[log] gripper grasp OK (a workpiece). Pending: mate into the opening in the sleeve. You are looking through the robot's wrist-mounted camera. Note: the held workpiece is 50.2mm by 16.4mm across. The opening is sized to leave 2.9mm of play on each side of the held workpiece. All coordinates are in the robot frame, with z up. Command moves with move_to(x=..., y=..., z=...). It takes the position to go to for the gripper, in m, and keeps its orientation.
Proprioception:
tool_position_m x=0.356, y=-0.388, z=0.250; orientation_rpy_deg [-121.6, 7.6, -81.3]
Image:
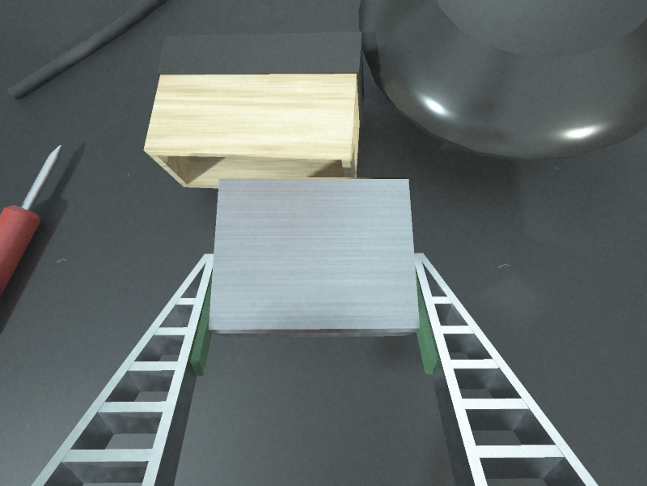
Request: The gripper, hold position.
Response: move_to(x=0.356, y=-0.388, z=0.250)
